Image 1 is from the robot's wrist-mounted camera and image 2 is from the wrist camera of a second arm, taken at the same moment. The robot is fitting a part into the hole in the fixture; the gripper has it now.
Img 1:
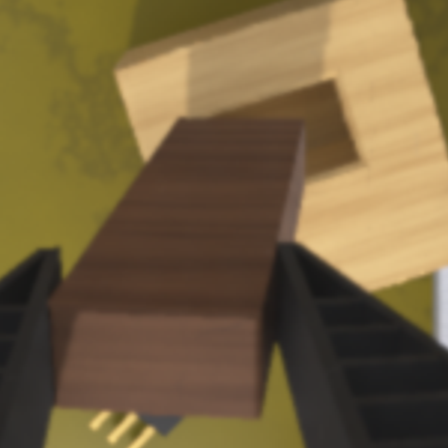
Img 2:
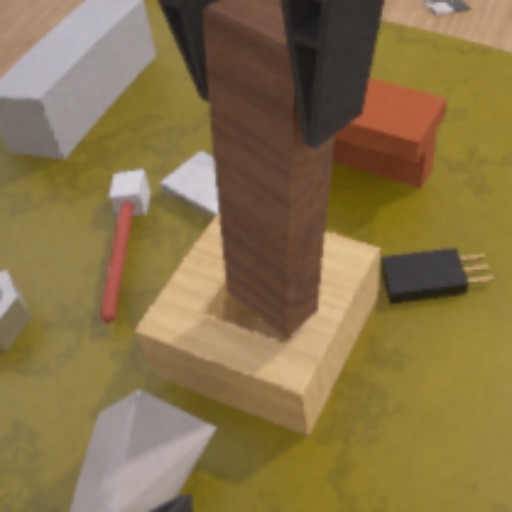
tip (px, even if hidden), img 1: (241, 151)
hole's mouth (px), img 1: (279, 142)
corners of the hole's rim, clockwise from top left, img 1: (196, 121), (335, 77), (361, 162), (223, 205)
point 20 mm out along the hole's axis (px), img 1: (283, 167)
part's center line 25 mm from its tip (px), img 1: (225, 190)
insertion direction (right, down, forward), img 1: [0.06, -0.16, 0.99]
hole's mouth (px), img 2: (256, 303)
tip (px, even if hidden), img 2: (272, 302)
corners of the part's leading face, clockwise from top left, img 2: (230, 293), (258, 269), (314, 312), (286, 338)
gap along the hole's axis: 0.59 cm
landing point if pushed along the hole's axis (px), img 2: (274, 314)
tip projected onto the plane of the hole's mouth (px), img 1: (241, 144)

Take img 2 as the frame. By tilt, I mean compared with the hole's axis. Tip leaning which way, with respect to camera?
Away from the camera.

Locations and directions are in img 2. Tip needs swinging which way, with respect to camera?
Toward the camera.

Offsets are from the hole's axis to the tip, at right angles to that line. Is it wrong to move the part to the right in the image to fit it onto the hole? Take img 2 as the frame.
Yes

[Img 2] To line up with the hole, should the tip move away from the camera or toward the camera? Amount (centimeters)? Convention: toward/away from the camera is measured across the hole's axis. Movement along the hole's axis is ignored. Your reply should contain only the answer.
0.54 cm away

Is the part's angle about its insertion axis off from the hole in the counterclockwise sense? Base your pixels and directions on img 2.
No.

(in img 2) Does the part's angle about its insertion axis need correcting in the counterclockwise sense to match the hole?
Yes.

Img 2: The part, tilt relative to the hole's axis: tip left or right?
left

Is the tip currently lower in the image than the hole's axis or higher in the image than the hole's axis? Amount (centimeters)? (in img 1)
0.04 cm lower
